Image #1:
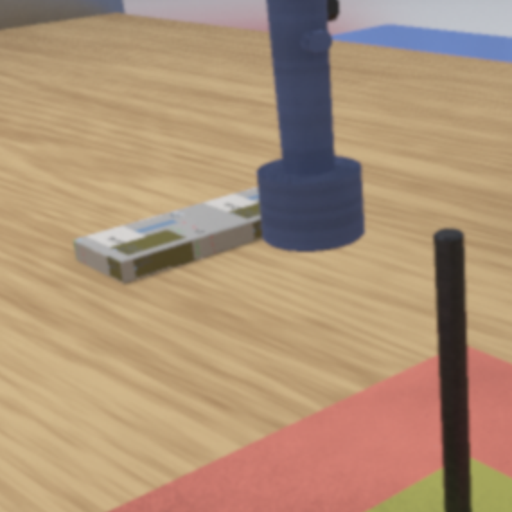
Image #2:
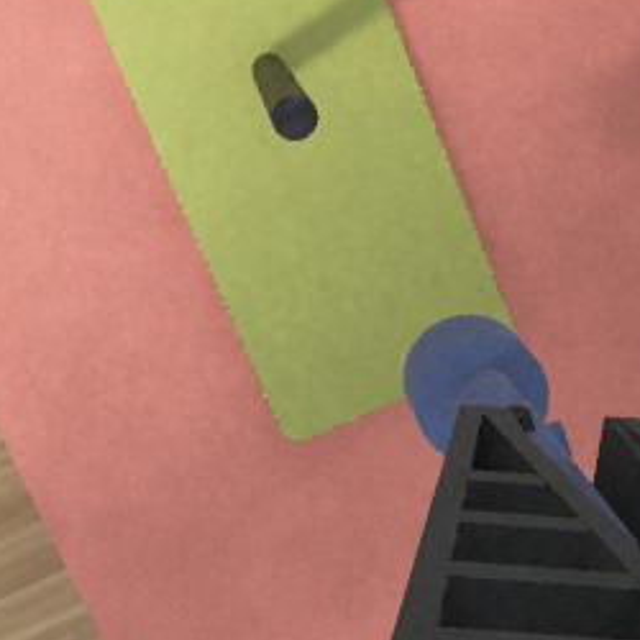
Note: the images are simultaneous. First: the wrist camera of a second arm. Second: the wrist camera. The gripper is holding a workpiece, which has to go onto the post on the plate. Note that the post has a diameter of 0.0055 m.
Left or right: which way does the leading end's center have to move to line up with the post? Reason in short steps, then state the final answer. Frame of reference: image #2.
Leading end at (466, 375), post at (295, 118)
Gap along the axis ≈ 10.4 mm
Pushed straight on, it lands at (450, 350)
Its miss has a component of 161.6 px right
Scale that way ≈ 8.36 px/mm
Offset = 161.6 / 8.36 = 19.3 mm
Final answer: left
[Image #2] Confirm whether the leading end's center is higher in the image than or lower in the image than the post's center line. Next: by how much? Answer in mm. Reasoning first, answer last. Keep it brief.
Leading end at (466, 375), post at (295, 118)
Gap along the axis ≈ 10.4 mm
Pushed straight on, it lands at (450, 350)
Its miss has a component of 233.1 px down in the image
Scale that way ≈ 8.23 px/mm
Offset = 233.1 / 8.23 = 28.3 mm
Final answer: lower, 28.3 mm
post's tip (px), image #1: (448, 232)
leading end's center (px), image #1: (314, 235)
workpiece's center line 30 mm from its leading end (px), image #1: (298, 20)
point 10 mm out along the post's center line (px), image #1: (446, 176)
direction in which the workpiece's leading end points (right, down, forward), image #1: [0.02, 0.92, 0.39]
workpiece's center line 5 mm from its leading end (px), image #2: (473, 387)
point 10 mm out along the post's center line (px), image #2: (301, 129)
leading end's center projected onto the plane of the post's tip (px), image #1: (320, 301)
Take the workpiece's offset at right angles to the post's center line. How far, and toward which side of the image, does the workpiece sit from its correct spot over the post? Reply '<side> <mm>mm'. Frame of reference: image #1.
left 21.1mm
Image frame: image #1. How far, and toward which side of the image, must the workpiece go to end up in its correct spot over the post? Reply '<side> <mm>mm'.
right 21.1mm
